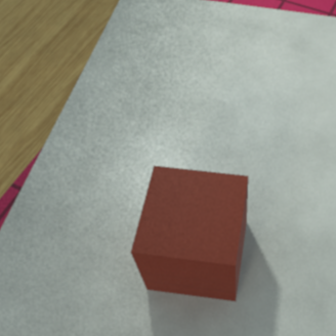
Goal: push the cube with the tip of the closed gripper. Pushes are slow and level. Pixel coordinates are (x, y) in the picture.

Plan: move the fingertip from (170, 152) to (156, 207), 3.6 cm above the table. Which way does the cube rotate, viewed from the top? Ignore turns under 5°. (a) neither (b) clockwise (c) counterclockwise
c
